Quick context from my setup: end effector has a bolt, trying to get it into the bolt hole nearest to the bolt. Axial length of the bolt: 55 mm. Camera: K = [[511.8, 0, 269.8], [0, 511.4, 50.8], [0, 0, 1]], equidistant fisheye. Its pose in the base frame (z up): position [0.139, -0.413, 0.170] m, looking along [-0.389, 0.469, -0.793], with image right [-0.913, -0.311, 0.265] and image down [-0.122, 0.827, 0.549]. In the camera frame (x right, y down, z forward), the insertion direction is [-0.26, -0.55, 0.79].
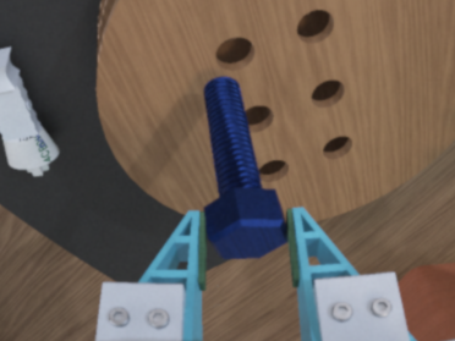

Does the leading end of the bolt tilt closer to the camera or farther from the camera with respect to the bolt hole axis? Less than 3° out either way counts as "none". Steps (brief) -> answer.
Leading end at (221, 89)
50 mm back along its center line: (247, 226)
If it were straight, that would be at (261, 212)
The difference has a component of 9.5 px farther from the camera
At about 2.32 px/mm, that's 9.5 / 2.32 = 4.1 mm
Its back end leans asin(4.1 / 50) = 5° that way, so its leading end points closer to the camera
Answer: Closer

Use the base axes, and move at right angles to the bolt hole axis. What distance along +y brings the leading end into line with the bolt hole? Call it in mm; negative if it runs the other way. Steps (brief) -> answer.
Move right ≈ 7.8 mm, along [-0.85, -0.52, 0.00]
Move farther from the camera ≈ -4.4 mm, along [-0.52, 0.85, 0.00]
y: 7.8 × -0.52 + -4.4 × 0.85 = -7.8 mm
Answer: -7.8

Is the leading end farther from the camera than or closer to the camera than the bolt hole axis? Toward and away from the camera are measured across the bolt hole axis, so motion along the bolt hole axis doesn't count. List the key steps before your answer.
Leading end at (221, 89), bolt hole at (235, 54)
Gap along the axis ≈ 9.2 mm
Pushed straight in, it lands at (216, 72)
Its miss has a component of 10.7 px farther from the camera
Scale that way ≈ 2.45 px/mm
Offset = 10.7 / 2.45 = 4.4 mm
Answer: Farther

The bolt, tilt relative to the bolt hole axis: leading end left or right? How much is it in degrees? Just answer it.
Right, 5°

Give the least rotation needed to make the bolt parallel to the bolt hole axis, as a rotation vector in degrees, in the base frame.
[7, -2, 0]

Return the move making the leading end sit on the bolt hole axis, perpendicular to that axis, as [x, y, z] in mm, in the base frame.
[-4.4, -7.8, 0.0]

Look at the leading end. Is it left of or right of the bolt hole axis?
Left

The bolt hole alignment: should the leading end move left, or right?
Right

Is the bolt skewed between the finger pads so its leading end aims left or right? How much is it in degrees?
Left, 8°

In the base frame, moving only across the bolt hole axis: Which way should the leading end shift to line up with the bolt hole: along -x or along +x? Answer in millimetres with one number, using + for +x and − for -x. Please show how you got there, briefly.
Move right ≈ 7.8 mm, along [-0.85, -0.52, 0.00]
Move farther from the camera ≈ -4.4 mm, along [-0.52, 0.85, 0.00]
x: 7.8 × -0.85 + -4.4 × -0.52 = -4.3 mm
Answer: -4.3

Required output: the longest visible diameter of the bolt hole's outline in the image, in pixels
40 px

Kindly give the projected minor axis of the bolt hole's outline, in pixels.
32 px

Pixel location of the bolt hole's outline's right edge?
(254, 47)

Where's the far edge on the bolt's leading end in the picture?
(226, 101)

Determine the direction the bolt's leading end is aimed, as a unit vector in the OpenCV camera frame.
[-0.19, -0.64, 0.75]
